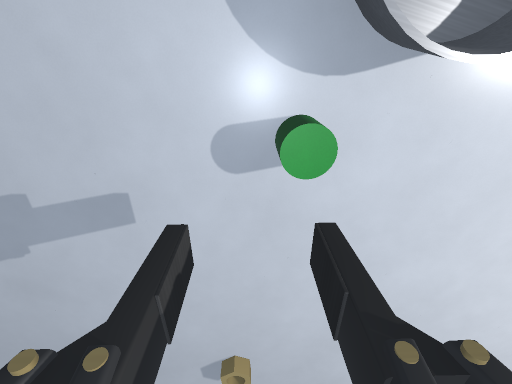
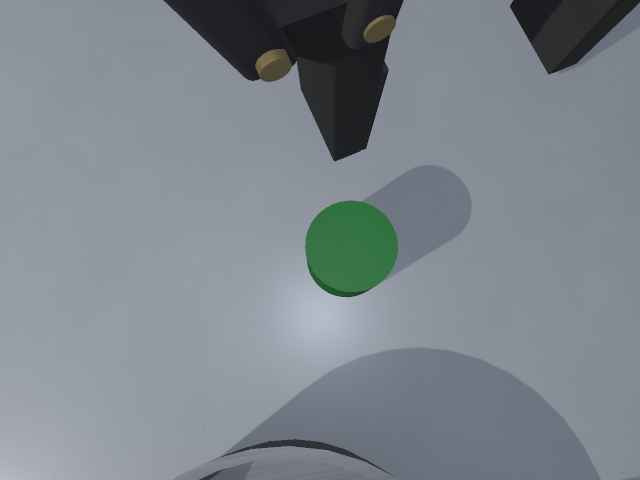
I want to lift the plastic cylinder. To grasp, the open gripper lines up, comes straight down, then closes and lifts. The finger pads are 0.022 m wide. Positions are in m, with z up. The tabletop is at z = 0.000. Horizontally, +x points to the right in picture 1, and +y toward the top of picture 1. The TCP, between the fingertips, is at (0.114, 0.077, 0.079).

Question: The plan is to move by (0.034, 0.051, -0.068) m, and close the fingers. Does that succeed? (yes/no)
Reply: no

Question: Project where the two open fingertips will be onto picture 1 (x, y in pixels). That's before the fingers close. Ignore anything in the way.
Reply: (263, 102) and (351, 102)

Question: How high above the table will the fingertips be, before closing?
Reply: 0.011 m
